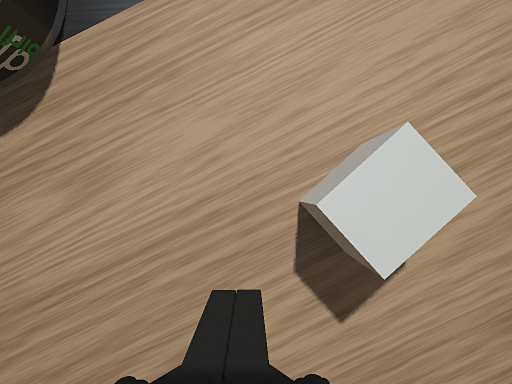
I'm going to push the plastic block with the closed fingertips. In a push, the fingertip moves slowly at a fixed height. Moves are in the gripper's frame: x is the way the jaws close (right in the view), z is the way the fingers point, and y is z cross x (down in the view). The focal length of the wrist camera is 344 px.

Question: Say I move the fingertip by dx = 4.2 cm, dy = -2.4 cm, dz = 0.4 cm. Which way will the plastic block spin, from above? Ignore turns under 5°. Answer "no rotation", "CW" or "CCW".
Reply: CCW
